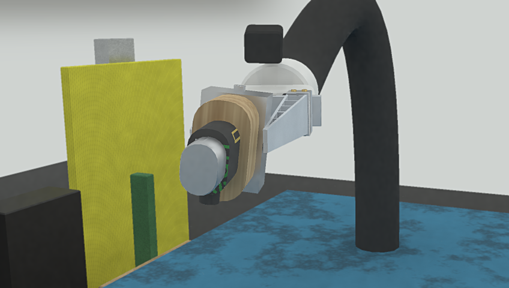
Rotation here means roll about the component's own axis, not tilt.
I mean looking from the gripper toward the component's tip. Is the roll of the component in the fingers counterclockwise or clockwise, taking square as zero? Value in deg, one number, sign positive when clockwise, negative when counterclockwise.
-7
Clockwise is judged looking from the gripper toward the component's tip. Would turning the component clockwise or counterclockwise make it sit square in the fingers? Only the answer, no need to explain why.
Clockwise
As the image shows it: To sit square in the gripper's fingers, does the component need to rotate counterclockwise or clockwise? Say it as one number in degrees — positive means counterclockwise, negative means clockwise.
7
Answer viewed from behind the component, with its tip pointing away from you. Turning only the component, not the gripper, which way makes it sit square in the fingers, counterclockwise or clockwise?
Clockwise
